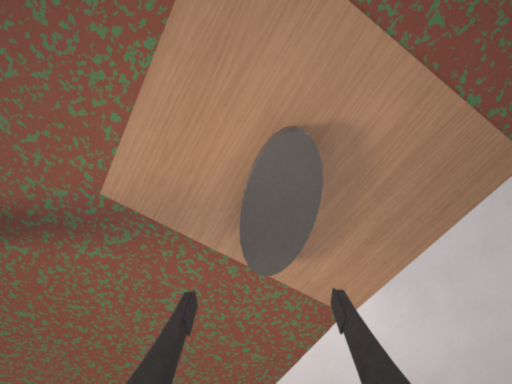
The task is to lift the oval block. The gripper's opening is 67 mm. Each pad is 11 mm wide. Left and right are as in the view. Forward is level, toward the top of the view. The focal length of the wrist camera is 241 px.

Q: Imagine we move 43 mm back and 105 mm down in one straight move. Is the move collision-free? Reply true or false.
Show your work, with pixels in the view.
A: Path of the gripper's tip: (263, 296) to (261, 240)
Height above the table: 146 mm to 41 mm
Nothing is in the way.
Answer: true

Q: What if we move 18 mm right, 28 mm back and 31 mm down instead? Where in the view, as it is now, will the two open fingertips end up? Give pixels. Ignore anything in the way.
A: (238, 289) and (340, 288)

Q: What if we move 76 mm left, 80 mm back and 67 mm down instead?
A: (138, 300) and (212, 299)
